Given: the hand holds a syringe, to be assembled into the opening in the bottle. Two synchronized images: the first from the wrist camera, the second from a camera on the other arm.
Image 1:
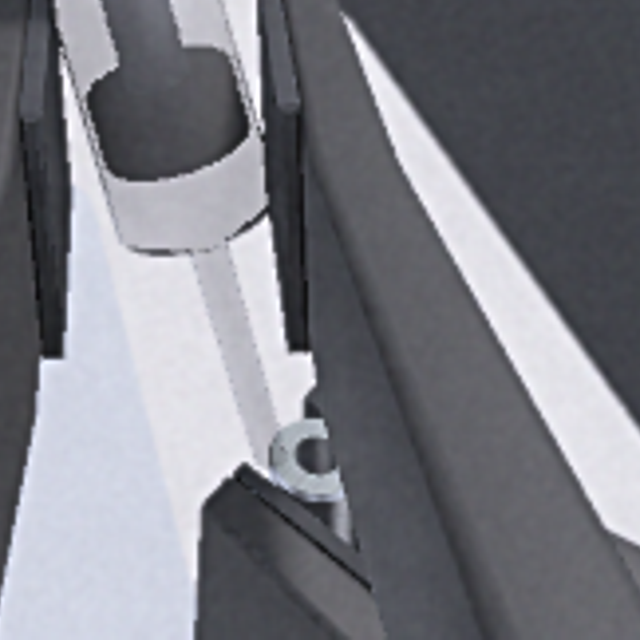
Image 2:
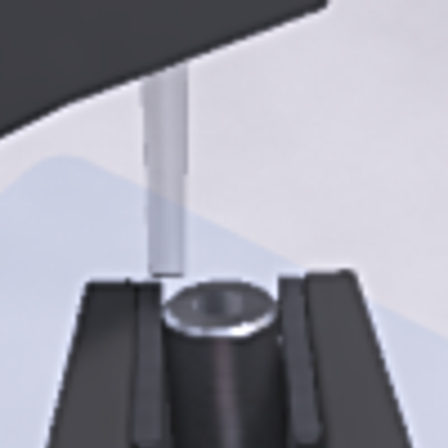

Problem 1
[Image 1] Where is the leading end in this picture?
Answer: (270, 458)
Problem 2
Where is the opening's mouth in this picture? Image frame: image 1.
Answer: (316, 455)
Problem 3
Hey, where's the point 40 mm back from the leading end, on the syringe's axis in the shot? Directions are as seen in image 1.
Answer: (143, 28)
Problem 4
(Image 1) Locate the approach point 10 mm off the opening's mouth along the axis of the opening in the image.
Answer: (313, 366)
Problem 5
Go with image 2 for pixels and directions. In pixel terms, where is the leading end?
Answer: (167, 275)
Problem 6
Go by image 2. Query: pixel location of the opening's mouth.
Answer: (220, 303)
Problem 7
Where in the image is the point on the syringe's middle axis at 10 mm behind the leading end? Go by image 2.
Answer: (164, 140)
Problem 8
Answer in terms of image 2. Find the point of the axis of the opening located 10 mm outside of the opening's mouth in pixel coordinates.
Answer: (211, 176)
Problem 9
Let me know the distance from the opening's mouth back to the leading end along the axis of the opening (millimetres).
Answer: 1.4 mm
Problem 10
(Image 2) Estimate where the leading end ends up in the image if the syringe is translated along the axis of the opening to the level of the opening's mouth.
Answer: (168, 292)
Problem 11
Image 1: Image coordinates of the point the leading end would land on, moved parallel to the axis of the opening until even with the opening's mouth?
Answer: (271, 470)
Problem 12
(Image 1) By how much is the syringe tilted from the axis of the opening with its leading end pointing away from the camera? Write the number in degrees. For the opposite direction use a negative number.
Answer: -14
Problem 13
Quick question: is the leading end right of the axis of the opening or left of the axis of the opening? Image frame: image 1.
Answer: left
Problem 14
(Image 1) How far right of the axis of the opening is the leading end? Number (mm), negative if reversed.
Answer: -4.1
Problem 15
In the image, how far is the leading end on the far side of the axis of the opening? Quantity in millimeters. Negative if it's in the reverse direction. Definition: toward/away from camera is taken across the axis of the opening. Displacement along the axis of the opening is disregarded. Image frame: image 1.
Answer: -1.8
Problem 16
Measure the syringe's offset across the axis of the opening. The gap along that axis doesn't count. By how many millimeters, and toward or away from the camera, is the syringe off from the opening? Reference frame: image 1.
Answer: 1.8 mm toward the camera.
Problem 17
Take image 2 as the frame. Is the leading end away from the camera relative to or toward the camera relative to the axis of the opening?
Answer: away
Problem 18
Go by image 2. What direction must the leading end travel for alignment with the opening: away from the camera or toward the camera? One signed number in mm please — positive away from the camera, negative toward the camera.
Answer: -2.3
